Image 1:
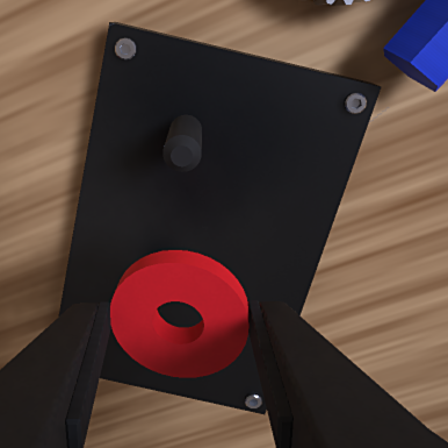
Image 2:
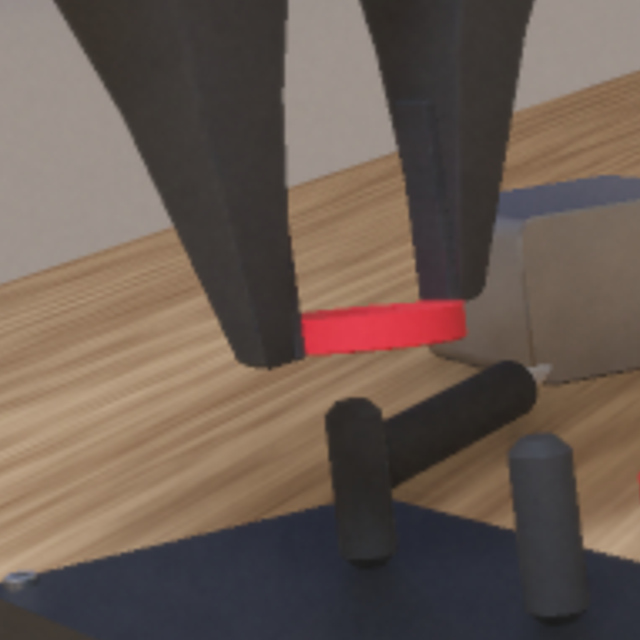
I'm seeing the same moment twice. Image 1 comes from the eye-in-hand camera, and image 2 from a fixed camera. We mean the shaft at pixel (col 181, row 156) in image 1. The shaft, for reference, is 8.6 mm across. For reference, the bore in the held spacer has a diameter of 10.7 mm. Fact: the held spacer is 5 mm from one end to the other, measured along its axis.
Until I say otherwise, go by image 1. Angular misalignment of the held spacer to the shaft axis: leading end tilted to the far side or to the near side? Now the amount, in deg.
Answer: near side, 4°

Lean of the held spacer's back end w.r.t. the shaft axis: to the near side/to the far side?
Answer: far side

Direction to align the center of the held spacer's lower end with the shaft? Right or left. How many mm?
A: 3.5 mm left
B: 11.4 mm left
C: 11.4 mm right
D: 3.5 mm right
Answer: A

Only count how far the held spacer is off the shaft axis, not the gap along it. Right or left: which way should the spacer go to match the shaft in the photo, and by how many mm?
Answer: Left, 3.5 mm

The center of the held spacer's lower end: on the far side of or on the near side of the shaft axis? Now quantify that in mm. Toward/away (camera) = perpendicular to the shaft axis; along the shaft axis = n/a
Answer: far side, 30.1 mm

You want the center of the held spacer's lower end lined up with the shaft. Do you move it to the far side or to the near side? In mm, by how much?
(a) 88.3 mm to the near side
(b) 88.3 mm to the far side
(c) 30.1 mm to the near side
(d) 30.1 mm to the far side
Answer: c

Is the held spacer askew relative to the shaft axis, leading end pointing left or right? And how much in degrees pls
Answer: right, 4°

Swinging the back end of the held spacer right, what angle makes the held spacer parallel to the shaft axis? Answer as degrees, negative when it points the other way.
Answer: +4
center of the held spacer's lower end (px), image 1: (181, 307)
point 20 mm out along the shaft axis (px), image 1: (175, 191)
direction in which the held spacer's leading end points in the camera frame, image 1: [0.13, -0.33, 0.94]
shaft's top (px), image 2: (537, 437)
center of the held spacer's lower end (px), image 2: (365, 345)
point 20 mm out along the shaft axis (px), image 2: (520, 285)
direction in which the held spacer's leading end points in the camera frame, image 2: [0.09, 0.99, -0.08]
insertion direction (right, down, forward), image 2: [0.12, 0.99, 0.01]
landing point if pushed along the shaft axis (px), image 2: (374, 422)
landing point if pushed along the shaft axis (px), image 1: (183, 278)

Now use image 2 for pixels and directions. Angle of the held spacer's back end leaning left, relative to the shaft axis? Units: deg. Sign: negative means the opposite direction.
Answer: -1
